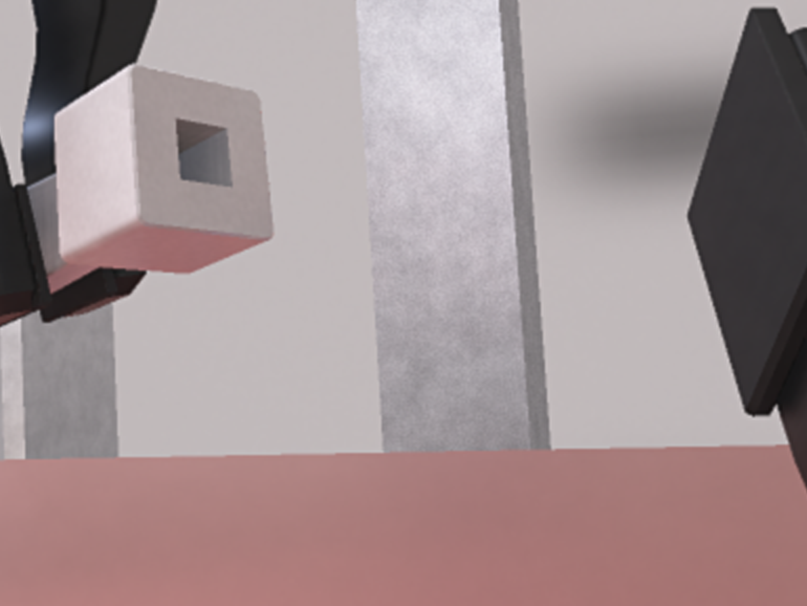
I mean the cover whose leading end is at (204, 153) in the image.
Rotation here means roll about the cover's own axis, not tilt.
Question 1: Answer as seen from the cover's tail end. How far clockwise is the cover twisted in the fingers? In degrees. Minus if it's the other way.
-11.4
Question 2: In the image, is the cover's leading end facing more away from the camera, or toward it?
toward
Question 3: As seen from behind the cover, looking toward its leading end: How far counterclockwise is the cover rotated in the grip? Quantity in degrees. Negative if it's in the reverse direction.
11.4
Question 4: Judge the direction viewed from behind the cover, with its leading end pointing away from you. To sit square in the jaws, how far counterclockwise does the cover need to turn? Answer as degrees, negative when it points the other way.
-11.4
